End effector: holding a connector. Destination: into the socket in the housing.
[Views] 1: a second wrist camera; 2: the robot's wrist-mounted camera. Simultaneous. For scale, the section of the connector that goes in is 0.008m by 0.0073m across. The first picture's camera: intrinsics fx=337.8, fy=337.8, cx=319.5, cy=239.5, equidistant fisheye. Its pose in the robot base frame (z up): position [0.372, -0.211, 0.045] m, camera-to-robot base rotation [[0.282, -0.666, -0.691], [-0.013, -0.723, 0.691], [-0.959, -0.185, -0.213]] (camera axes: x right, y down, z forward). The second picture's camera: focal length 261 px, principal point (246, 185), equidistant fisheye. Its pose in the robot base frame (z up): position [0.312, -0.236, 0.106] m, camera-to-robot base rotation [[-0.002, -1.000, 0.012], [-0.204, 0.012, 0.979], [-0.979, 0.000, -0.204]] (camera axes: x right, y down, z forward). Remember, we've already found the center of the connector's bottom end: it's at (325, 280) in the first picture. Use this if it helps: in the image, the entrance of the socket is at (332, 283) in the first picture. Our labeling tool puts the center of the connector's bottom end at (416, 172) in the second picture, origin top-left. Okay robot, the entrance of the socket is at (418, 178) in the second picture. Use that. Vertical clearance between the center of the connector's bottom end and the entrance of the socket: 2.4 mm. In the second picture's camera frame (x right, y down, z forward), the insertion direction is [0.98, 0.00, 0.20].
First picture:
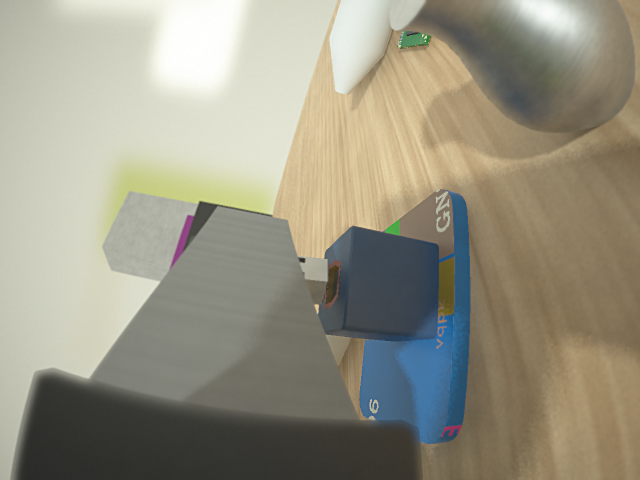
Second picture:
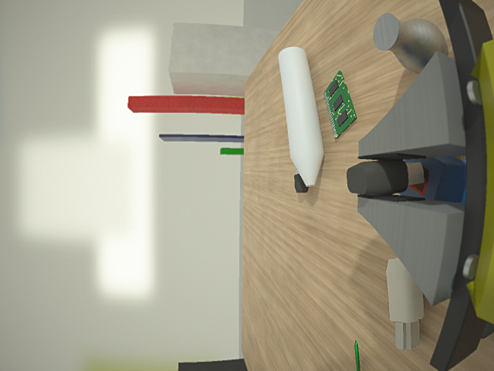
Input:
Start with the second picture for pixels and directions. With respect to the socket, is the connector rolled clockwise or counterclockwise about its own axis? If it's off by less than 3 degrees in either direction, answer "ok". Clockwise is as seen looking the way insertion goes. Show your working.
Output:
Across its tip, its midline runs from (415, 162) to (416, 182)
Matched to the socket, that would run from (418, 163) to (414, 181)
So it's rolled about 22° counterclockwise
Answer: Counterclockwise
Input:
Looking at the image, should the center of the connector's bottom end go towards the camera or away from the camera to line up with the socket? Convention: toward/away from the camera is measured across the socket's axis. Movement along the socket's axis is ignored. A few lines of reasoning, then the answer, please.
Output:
The second picture: tip at (416, 172), socket at (418, 178)
The first picture: tip at (325, 280), socket at (332, 283)
Let g be the gap along the axis, d the offset away from the second picture's camera, and s the offset downward in the second picture
s ≈ -2.3 mm
In the second picture it looks 0.8 mm out along the axis: 0.65 g + 0.76 d + 0.01 s = 0.8
In the first picture it looks 1.6 mm out along the axis: 0.96 g + 0.15 d + 0.22 s = 1.6
Solving: g = 2.3 mm, d = -0.9 mm
Answer: Away
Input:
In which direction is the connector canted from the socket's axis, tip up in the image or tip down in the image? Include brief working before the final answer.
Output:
Tip at (416, 172)
20 mm back along its center line: (377, 177)
If it were straight, that would be at (378, 170)
The difference has a component of 7.0 px down in the image
At about 3.03 px/mm, that's 7.0 / 3.03 = 2.3 mm
Its rear end leans asin(2.3 / 20) = 7° that way, so its tip points up in the image
Answer: Up
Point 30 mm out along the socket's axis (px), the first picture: (194, 259)
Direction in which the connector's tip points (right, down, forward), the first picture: [0.99, 0.12, 0.12]
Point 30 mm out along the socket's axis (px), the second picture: (358, 177)
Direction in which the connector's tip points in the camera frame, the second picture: [0.98, -0.11, 0.19]
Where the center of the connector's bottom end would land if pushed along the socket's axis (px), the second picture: (420, 172)
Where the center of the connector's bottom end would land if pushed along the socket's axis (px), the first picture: (335, 281)
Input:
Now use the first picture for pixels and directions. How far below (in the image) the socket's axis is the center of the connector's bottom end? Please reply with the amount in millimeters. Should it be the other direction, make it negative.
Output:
-0.5
